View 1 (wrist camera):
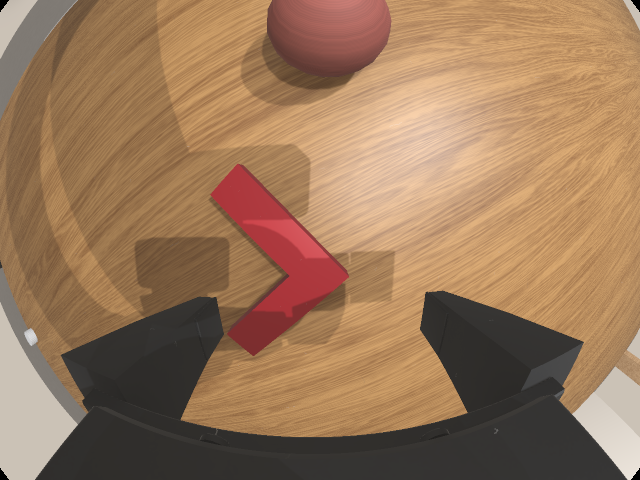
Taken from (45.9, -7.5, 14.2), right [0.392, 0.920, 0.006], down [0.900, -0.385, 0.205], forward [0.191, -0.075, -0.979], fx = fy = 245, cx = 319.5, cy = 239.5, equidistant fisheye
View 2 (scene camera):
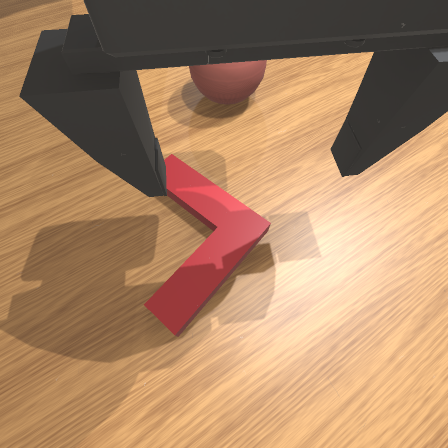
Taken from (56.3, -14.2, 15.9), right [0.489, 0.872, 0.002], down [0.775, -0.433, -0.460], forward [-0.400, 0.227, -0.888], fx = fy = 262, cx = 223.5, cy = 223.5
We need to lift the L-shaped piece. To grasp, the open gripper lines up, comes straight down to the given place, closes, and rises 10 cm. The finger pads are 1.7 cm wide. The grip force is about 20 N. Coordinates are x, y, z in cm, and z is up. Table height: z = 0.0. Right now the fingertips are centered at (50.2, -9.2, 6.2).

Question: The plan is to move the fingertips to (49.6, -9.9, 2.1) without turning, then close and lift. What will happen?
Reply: The fingers miss it, and close on air.

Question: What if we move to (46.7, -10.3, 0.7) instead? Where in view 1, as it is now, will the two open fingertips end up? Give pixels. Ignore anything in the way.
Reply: (213, 225) and (349, 221)

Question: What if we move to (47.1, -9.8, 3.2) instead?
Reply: (204, 236) and (369, 232)

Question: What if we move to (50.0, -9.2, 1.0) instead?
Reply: (250, 269) and (387, 266)

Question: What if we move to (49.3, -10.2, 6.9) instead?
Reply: (183, 310) and (400, 310)

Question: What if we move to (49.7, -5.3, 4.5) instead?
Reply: (307, 257) and (475, 250)

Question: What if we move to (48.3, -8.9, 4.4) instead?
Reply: (221, 258) and (404, 253)

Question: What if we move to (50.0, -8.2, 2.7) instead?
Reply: (258, 272) and (412, 267)
